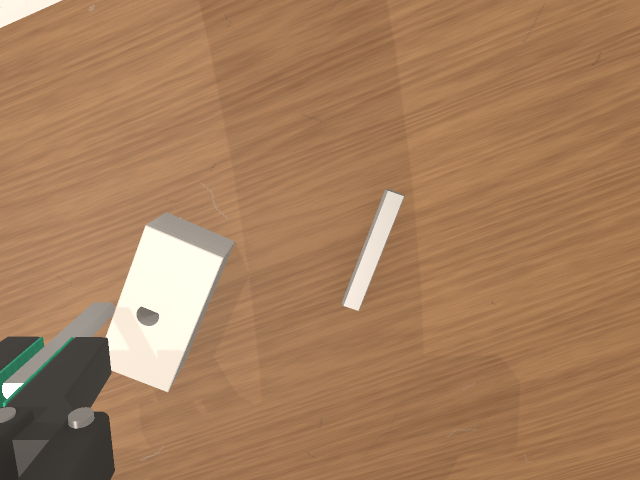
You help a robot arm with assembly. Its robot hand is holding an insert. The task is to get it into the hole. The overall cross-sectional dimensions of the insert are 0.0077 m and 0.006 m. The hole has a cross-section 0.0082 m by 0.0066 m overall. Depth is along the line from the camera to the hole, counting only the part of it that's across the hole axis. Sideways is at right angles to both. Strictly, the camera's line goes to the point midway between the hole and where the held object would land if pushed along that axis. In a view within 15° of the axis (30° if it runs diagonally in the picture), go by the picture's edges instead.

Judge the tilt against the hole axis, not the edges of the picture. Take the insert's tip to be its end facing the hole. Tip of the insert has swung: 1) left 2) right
1
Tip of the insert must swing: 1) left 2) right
2
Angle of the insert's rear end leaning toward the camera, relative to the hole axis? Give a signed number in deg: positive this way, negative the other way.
2
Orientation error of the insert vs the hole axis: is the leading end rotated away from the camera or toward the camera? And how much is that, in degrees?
Away, 2°
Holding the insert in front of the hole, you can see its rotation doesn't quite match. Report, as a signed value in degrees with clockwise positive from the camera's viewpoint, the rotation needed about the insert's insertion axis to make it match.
+23 degrees
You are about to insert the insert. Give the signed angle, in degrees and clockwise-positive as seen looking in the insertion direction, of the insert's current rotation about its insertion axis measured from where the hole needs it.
-23°
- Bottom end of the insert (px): [103, 308]
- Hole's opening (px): [147, 315]
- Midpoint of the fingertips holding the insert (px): [59, 356]
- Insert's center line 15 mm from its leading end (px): [83, 328]
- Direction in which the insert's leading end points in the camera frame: [-0.03, -0.26, 0.96]
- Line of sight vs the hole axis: 32°
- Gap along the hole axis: 8 mm
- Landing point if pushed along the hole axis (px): [114, 298]
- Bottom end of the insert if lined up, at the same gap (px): [138, 325]
